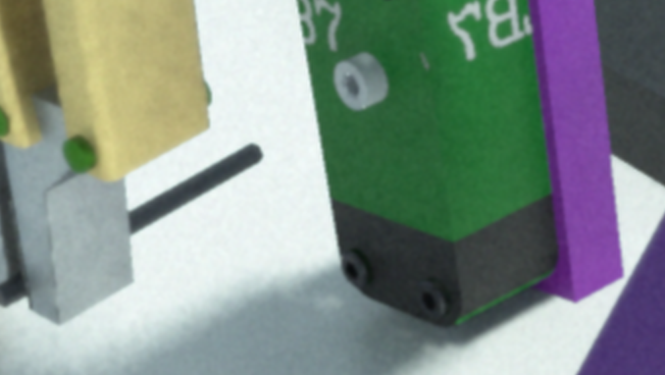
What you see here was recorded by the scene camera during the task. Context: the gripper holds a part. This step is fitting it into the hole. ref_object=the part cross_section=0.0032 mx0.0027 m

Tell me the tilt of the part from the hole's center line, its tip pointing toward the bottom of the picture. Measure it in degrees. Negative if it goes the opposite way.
-5
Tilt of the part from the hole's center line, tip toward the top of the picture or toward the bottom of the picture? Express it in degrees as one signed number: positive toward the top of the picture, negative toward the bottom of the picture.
+5
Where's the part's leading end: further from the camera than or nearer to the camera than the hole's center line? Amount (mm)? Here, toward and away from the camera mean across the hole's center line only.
further, 1.8 mm
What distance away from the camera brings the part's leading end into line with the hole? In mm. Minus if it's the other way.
-1.8
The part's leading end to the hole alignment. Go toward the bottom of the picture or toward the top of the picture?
up
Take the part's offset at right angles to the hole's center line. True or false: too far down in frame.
True
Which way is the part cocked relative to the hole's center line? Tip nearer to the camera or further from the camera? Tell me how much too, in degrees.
further, 4°
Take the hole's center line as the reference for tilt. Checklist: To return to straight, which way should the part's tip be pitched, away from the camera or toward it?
The tip should be pitched 4° toward the camera.
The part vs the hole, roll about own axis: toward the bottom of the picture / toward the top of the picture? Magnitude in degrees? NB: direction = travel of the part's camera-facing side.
Hard to tell from this view: probably between 18° up and 22° down. A closer look or another angle would help.
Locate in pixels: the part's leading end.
x=257, y=151
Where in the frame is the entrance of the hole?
x=350, y=85
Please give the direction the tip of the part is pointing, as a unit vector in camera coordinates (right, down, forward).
[0.69, -0.41, 0.60]
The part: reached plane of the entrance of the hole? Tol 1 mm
no
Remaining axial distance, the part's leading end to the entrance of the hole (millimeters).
17.8 mm
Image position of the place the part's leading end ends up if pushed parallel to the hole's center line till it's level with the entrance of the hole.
x=353, y=109
